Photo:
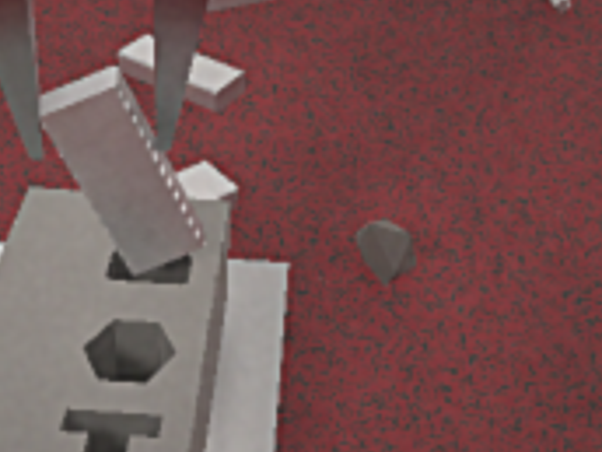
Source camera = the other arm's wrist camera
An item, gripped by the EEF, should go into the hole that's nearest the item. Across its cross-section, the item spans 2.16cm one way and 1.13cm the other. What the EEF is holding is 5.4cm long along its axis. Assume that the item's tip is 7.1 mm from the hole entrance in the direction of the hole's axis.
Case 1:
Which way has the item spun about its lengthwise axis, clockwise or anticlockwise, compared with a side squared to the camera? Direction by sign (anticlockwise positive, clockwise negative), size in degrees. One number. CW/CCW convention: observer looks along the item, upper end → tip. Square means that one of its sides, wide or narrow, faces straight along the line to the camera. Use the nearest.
-15

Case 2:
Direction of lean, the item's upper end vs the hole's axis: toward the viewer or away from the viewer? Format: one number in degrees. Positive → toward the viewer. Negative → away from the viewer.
-4

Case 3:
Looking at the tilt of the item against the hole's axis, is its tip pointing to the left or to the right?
Right

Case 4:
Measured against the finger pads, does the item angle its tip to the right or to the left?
Right

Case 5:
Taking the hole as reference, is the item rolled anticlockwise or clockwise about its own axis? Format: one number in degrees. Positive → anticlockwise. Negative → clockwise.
12
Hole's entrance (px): [149, 266]
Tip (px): [167, 249]
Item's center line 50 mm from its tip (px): [85, 104]
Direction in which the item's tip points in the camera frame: [0.34, 0.80, 0.49]
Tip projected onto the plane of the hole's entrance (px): [167, 268]
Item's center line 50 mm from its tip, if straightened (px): [165, 95]
